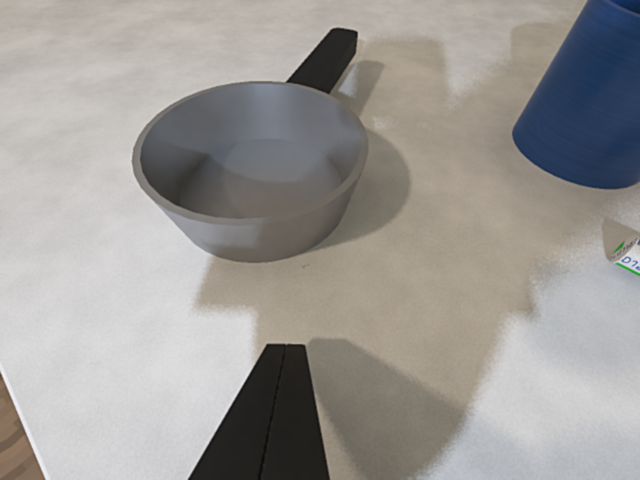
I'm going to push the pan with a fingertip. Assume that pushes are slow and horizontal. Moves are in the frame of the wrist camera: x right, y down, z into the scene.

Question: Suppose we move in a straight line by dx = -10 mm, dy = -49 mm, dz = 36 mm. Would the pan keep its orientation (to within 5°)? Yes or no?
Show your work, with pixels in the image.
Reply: The push goes from [286, 352] to [274, 222].
In the image, it goes mostly up.
The center of mass is at [268, 162].
The push's line passes through the center of mass.
Pushing up, through the center of mass, slides it with almost no turn.
Answer: Yes

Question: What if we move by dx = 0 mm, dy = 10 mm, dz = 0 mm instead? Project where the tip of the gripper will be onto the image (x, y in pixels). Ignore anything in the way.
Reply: [286, 380]

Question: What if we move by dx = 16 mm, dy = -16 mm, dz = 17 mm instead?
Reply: [329, 299]

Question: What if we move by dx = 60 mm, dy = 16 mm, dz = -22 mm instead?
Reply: [483, 434]

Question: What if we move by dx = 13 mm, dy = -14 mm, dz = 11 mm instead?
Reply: [321, 306]
